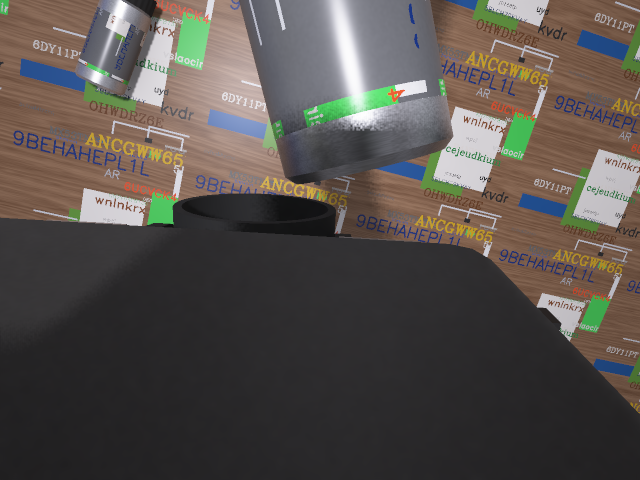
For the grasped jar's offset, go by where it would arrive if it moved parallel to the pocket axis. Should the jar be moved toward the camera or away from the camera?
away from the camera
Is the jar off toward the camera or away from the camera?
toward the camera
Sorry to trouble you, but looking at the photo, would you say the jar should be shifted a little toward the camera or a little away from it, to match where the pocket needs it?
away
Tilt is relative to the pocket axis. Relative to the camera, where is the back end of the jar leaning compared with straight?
Away from the camera
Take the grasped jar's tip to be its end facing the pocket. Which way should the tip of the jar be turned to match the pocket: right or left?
Left
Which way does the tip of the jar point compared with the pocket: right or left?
Right
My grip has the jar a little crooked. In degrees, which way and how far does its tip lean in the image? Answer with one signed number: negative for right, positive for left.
-17°
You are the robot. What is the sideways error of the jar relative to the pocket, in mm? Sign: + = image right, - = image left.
+27.0 mm
